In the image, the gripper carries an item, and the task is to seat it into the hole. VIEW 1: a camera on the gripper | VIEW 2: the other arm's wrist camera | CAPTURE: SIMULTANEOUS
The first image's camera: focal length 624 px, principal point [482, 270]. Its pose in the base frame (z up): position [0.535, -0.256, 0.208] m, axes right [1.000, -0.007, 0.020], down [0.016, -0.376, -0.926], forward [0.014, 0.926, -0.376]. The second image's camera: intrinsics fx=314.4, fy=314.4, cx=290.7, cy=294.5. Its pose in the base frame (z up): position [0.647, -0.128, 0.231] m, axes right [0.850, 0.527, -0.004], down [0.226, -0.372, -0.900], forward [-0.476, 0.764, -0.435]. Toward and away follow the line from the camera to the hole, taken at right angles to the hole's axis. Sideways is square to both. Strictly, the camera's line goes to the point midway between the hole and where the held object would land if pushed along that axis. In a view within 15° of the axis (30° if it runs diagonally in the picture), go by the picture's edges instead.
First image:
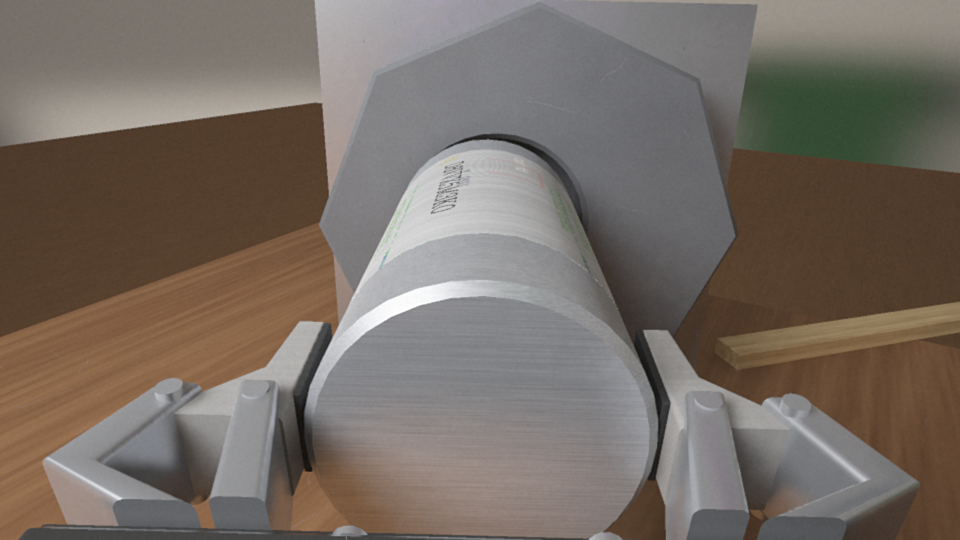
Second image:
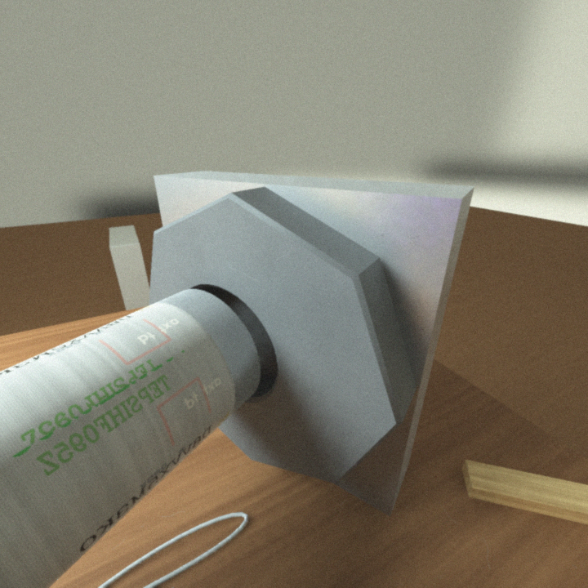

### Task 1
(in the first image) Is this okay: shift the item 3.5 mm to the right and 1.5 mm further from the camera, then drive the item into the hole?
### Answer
Yes. It's already straight, so go ahead.
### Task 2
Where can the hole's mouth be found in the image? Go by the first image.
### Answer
[495, 226]
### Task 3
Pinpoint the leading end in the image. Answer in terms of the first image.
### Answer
[486, 225]
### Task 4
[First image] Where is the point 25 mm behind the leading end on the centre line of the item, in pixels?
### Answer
[485, 248]
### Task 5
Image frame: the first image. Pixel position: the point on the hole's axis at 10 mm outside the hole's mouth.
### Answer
[495, 235]
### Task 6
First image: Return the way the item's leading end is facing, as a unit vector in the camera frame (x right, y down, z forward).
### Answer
[0.01, -0.38, 0.93]
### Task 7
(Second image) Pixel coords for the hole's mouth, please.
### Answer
[223, 346]
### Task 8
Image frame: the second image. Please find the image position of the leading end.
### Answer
[214, 345]
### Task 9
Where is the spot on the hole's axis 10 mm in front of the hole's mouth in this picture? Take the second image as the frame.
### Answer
[210, 356]
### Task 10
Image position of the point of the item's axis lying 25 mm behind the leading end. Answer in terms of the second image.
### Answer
[175, 371]
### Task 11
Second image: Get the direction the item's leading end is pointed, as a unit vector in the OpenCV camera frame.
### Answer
[0.55, -0.37, 0.75]
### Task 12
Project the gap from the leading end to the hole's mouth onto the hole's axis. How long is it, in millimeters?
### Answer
3.4 mm
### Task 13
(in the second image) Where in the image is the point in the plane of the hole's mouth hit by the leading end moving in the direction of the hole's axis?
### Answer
[218, 342]
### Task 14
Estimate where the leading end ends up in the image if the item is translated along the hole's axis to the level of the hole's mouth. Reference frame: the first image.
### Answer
[486, 222]
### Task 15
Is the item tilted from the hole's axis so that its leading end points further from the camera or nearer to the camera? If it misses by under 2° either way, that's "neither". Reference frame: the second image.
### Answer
neither
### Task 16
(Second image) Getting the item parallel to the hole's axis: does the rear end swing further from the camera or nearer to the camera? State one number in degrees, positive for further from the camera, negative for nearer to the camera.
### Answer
0
